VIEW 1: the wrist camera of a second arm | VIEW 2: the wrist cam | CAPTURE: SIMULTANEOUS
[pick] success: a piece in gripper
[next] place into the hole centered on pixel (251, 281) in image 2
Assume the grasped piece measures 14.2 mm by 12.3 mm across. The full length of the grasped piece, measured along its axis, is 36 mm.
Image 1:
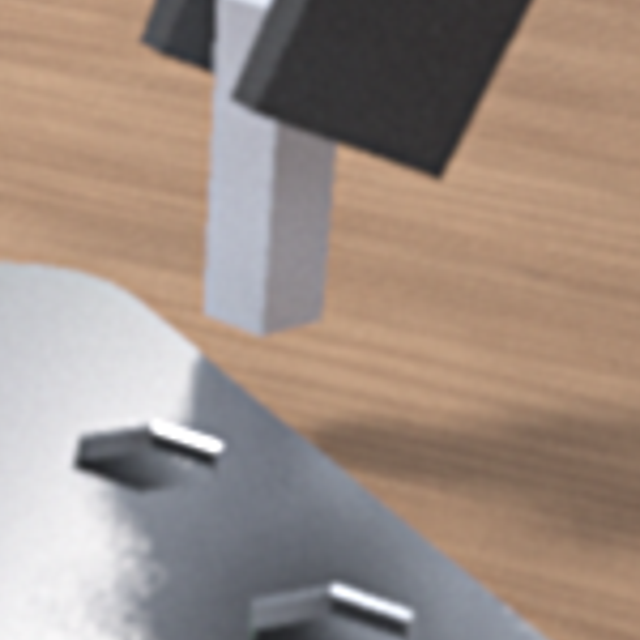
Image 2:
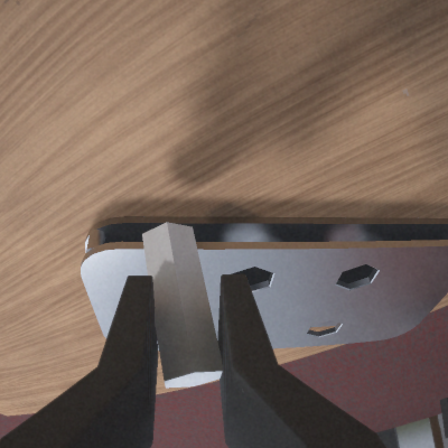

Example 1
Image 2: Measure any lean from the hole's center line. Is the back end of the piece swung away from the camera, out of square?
Yes

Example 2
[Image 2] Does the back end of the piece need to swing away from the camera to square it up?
No

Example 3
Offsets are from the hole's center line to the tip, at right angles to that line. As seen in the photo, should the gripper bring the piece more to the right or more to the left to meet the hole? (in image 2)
It should bring it more to the right.

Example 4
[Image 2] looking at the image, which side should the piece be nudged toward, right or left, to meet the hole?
right

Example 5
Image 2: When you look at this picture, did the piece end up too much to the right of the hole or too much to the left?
left

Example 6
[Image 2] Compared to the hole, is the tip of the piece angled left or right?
Left.

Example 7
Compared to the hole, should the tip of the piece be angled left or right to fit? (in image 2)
Right.

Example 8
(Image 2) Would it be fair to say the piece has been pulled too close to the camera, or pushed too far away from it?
pulled

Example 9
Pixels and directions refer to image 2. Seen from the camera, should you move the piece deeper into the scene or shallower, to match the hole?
Deeper

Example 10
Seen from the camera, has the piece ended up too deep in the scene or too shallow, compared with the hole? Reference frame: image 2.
Too shallow
